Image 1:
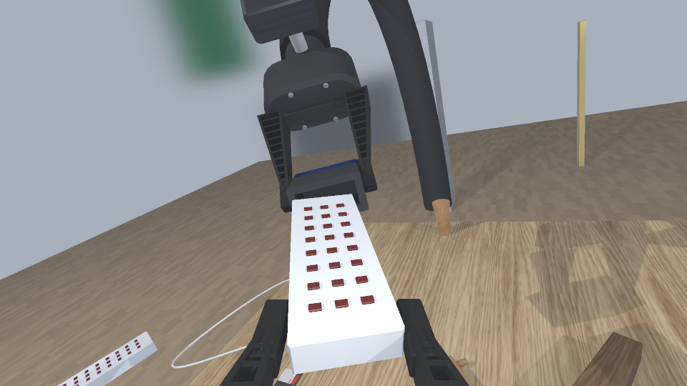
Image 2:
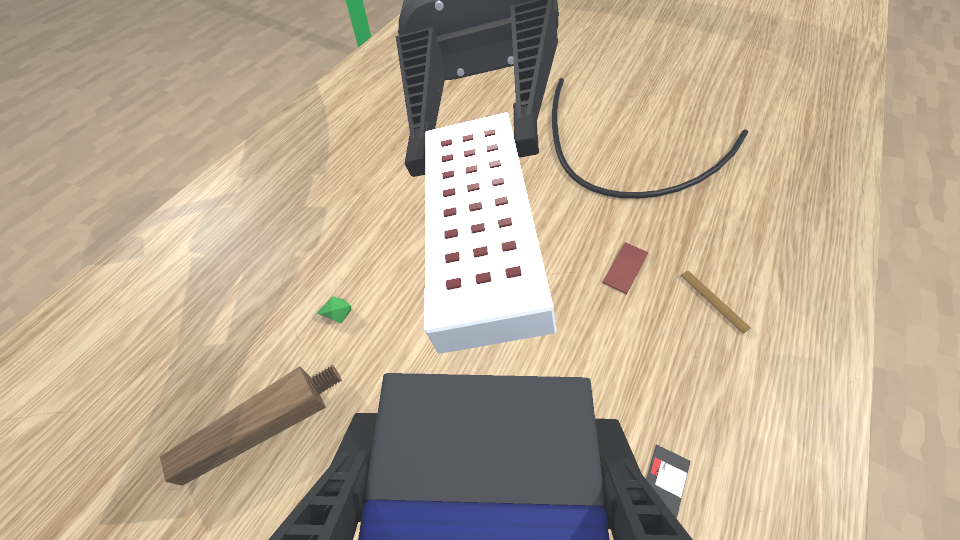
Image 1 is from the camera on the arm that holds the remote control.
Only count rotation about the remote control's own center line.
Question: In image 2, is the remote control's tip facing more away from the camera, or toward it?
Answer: Toward
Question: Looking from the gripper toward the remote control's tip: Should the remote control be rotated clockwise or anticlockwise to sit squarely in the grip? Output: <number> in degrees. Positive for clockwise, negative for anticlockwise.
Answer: 3
